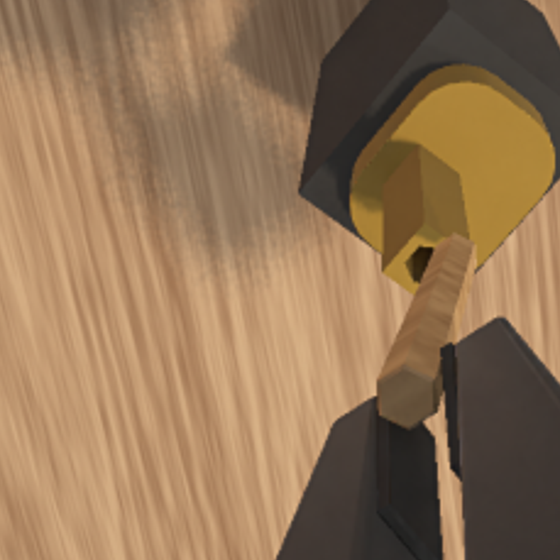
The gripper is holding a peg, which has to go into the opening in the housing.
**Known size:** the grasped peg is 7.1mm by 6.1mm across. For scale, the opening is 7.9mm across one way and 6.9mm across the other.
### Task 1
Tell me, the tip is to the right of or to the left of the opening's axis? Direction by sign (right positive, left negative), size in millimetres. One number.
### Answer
5.0

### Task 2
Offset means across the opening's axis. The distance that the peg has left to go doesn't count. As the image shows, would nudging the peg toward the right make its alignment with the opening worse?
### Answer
Yes

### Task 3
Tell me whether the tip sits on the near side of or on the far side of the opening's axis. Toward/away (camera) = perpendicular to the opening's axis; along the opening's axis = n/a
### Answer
near side

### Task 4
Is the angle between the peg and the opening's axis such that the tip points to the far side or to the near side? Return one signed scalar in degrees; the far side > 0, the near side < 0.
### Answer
12.5

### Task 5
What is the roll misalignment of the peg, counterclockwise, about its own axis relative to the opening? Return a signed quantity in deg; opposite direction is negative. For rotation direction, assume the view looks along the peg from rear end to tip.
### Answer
-15.7

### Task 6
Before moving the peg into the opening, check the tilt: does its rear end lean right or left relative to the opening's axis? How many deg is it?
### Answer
left, 5.6 degrees

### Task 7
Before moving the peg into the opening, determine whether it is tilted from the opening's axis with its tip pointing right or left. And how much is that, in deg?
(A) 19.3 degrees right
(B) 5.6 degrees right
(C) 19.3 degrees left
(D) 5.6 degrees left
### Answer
B

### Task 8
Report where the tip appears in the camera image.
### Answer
[456, 254]

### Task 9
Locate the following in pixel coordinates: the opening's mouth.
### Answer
[427, 265]

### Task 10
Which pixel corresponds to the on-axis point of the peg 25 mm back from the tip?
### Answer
[445, 287]

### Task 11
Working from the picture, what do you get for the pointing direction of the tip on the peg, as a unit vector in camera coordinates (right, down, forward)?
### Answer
[0.11, -0.16, 0.98]

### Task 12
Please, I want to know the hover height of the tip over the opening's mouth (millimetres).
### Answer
11.7 mm

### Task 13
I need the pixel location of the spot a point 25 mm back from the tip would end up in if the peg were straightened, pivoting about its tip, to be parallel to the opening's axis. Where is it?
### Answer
[465, 322]

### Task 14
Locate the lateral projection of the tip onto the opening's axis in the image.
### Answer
[429, 294]

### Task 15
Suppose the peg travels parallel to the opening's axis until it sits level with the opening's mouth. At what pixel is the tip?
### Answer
[453, 227]

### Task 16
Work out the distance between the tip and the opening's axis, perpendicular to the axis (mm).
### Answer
8.3 mm
